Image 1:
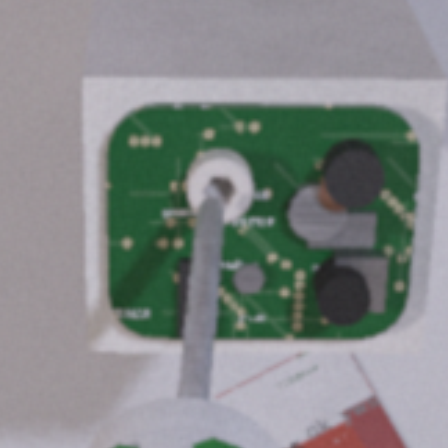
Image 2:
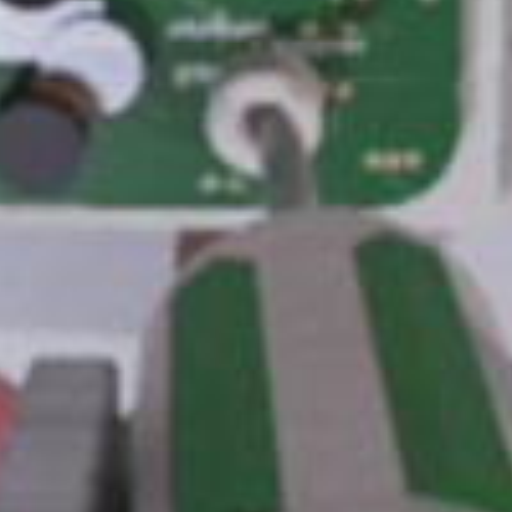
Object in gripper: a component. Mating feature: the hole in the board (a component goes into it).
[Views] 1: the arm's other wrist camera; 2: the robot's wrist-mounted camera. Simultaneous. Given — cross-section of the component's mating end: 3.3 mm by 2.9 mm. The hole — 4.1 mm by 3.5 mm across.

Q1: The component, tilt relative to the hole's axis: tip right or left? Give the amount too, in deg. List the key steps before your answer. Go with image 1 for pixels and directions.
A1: Tip at (211, 208)
30 mm back along its center line: (198, 341)
If it were straight, that would be at (218, 294)
The difference has a component of 24.2 px left
At about 9.48 px/mm, that's 24.2 / 9.48 = 2.6 mm
Its back end leans asin(2.6 / 30) = 5° that way, so its tip points right
=> 5° right
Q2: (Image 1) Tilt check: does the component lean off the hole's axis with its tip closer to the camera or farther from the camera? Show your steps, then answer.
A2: If it were straight, the component would be seen about 17° from end-on
It's seen about 27° from end-on
Its back end leans 27 - 17 = 10° farther from the camera, so its tip points closer to the camera
=> Closer
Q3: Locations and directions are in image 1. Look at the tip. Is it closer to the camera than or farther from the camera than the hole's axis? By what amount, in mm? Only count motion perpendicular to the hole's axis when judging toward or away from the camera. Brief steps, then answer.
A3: Image 1: tip at (211, 208), hole at (220, 192)
Image 2: tip at (279, 135), hole at (264, 125)
Let g be the gap along the axis, d the offset away from image 1's camera, and s the offset to the right in image 1
s ≈ -1.3 mm
In image 1 it looks 1.7 mm out along the axis: 0.29 g + 0.96 d + 0.01 s = 1.7
In image 2 it looks 0.6 mm out along the axis: 0.41 g - 0.9 d + 0.17 s = 0.6
Solving: g = 3.6 mm, d = 0.7 mm
=> 0.7 mm farther
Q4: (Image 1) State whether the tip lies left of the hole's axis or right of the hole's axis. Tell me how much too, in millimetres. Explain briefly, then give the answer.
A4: Tip at (211, 208), hole at (220, 192)
Gap along the axis ≈ 3.7 mm
Pushed straight in, it lands at (210, 199)
Its miss has a component of 10.7 px left
Scale that way ≈ 8.13 px/mm
Offset = 10.7 / 8.13 = 1.3 mm
=> 1.3 mm left
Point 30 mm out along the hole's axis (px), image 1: (229, 275)
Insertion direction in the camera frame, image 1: [0.00, -0.49, 0.87]
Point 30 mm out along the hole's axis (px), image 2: (250, 322)
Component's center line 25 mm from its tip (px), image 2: (296, 232)
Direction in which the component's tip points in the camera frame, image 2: [-0.07, -0.33, 0.94]
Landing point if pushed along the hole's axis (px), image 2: (281, 114)
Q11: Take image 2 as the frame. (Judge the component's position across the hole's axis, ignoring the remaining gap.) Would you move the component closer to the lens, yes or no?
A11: No
